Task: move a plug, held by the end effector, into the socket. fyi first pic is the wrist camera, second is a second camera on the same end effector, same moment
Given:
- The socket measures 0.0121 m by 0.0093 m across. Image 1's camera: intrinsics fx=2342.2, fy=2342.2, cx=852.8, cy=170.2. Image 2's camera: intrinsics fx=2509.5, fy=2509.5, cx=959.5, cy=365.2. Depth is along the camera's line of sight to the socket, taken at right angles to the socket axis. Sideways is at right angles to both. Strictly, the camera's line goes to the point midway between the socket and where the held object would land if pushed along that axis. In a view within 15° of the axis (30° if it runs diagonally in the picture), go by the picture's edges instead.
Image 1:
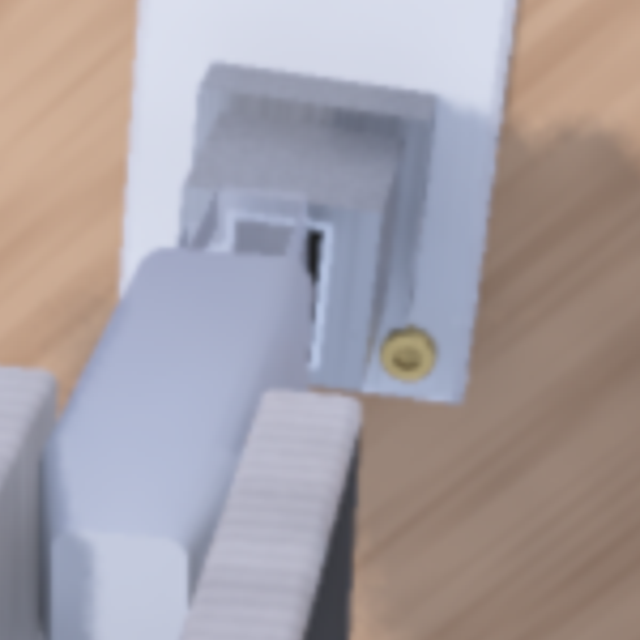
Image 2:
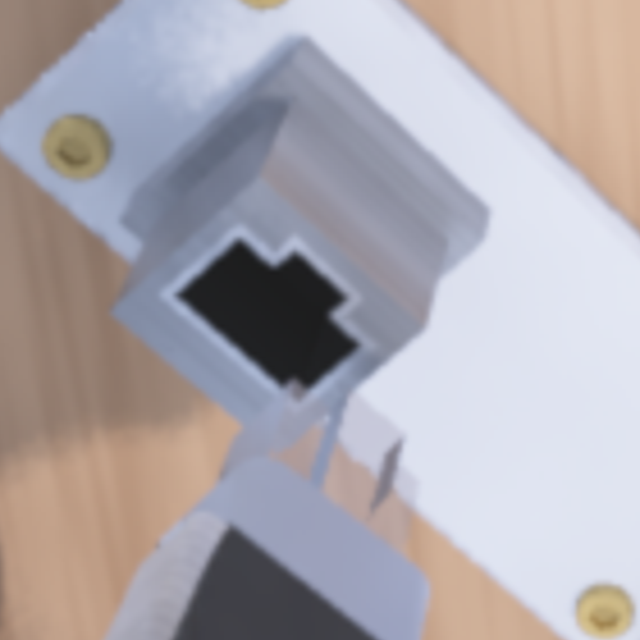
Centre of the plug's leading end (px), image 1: [261, 257]
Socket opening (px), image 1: [273, 290]
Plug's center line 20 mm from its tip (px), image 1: [210, 381]
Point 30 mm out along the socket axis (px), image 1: [201, 479]
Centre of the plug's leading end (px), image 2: [327, 458]
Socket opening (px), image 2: [268, 320]
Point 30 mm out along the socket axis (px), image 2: [189, 529]
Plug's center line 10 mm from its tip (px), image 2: [306, 530]
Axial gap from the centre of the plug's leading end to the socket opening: 10.2 mm
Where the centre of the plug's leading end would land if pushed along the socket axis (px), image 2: [347, 391]
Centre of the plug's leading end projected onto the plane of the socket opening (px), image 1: [283, 203]
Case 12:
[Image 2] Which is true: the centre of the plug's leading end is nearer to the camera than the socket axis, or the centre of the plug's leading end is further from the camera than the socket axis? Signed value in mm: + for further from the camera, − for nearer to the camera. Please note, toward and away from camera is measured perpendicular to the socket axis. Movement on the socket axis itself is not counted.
3.7
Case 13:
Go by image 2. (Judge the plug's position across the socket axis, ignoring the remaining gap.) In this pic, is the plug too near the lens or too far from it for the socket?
Too far
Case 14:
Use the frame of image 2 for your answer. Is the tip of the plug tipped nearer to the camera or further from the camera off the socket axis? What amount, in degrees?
0 degrees
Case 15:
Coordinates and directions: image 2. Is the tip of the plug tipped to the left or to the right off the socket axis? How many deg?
0 degrees
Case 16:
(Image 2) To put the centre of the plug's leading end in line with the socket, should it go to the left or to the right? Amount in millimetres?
7.0 mm left
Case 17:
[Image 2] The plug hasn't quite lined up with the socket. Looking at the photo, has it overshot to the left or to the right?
It has overshot to the right.
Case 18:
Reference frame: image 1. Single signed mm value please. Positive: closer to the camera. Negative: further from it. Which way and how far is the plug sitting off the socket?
7.7
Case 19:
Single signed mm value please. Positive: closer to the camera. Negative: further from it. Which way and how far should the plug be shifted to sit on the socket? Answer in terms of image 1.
-7.7
